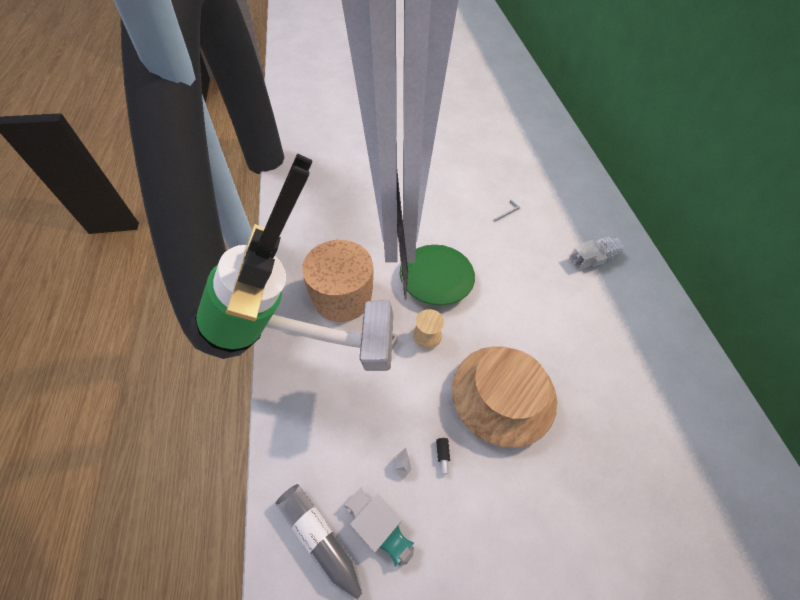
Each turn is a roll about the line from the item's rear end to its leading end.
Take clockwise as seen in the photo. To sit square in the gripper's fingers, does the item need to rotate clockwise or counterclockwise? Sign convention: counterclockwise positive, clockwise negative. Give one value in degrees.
-6
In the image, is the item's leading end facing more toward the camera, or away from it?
away
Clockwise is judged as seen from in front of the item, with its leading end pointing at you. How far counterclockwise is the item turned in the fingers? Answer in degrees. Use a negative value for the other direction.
-6
